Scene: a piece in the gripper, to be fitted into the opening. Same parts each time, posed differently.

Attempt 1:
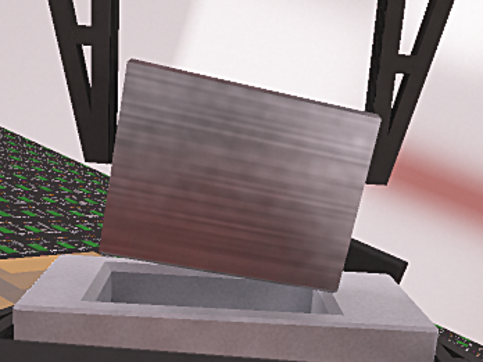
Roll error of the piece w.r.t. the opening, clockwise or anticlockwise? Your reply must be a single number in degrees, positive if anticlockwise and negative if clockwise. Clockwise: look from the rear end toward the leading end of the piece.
5
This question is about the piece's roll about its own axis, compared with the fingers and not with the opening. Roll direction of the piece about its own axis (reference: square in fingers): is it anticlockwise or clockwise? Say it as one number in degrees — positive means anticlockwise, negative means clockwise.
6

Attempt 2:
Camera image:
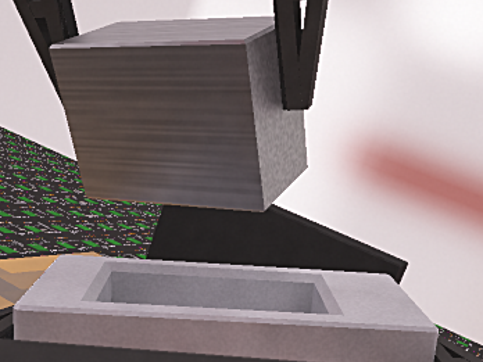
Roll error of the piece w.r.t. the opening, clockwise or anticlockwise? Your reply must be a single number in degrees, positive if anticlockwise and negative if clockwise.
-28
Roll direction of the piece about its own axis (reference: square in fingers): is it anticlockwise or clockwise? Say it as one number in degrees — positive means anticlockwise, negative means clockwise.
-7

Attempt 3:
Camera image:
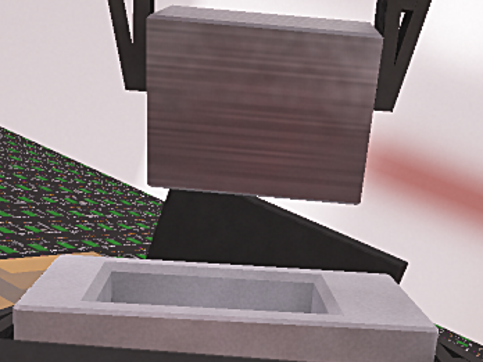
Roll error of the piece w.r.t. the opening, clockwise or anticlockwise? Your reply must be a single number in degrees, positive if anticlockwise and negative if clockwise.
-6
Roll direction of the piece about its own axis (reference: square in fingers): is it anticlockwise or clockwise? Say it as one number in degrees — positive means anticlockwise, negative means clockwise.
-12
